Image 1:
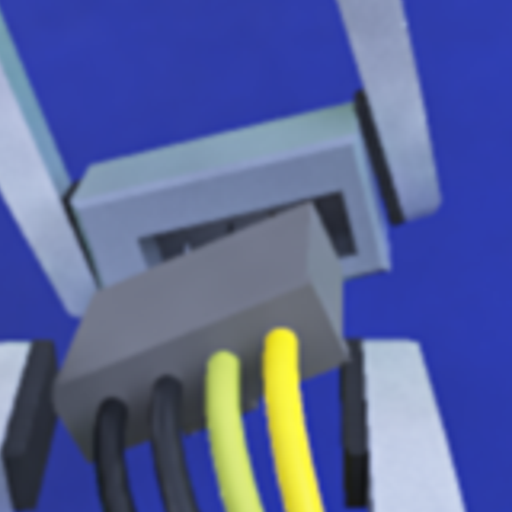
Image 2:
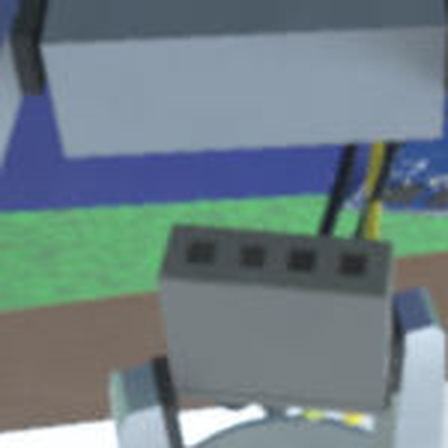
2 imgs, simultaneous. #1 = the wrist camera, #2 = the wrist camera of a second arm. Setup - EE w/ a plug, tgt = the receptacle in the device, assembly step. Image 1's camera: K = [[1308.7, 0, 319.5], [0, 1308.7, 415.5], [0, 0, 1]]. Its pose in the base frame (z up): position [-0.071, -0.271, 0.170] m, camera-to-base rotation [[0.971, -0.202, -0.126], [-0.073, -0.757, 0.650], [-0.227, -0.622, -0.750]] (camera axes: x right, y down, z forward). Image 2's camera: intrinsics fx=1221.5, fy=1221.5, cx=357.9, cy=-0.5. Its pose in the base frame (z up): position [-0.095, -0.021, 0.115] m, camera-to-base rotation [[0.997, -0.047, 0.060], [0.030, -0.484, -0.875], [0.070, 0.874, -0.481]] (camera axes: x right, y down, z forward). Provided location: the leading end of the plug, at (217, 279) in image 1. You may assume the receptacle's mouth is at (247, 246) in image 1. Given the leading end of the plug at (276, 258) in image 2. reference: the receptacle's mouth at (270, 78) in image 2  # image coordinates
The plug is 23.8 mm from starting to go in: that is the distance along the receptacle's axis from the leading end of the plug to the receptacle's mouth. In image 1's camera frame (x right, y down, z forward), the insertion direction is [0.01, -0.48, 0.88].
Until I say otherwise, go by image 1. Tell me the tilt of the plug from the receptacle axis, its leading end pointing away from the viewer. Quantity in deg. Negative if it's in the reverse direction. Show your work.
Leading end at (217, 279)
20 mm back along its center line: (200, 356)
If it were straight, that would be at (200, 356)
The difference has a component of 0.0 px toward the viewer
At about 9.02 px/mm, that's 0.0 / 9.02 = 0.0 mm
Its tail end leans asin(0.0 / 20) = 0° that way
=> 0

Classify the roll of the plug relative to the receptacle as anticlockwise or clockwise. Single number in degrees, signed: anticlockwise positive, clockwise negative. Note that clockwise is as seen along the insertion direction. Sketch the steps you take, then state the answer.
Across its leading end, its midline runs from (111, 322) to (326, 233)
Matched to the receptacle, that would run from (103, 304) to (333, 252)
So it's rolled about 10° anticlockwise
=> 10

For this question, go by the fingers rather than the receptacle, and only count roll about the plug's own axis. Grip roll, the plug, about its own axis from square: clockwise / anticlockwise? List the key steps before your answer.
Across its leading end, its midline runs from (111, 322) to (326, 233)
Square in the fingers, that would run from (97, 278) to (337, 279)
So it's rolled about 24° anticlockwise
=> Anticlockwise

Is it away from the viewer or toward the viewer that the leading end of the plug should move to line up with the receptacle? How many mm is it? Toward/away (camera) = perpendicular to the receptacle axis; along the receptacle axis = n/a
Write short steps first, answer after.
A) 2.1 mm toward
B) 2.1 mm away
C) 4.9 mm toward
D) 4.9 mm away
Image 1: leading end at (217, 279), receptacle at (247, 246)
Image 2: leading end at (276, 258), receptacle at (270, 78)
Let g be the gap along the axis, d the offset away from image 1's camera, and s the offset to the right in image 1
s ≈ -2.8 mm
In image 1 it looks 4.2 mm out along the axis: 0.37 g + 0.93 d + 0.02 s = 4.2
In image 2 it looks 21.2 mm out along the axis: 0.73 g - 0.62 d - 0.29 s = 21.2
Solving: g = 23.8 mm, d = -4.9 mm
=> D

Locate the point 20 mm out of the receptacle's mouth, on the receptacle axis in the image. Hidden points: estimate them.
(236, 308)

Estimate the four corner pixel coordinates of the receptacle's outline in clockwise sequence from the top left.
(136, 238), (342, 190), (358, 254), (157, 300)

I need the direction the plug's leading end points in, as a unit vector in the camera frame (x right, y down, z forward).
[0.01, -0.48, 0.88]

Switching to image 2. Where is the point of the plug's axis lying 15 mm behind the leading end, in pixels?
(281, 333)

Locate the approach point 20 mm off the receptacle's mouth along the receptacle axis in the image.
(278, 200)

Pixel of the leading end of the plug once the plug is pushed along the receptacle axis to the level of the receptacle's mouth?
(267, 114)

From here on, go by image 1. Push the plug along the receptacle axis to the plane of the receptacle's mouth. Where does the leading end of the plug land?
(232, 207)
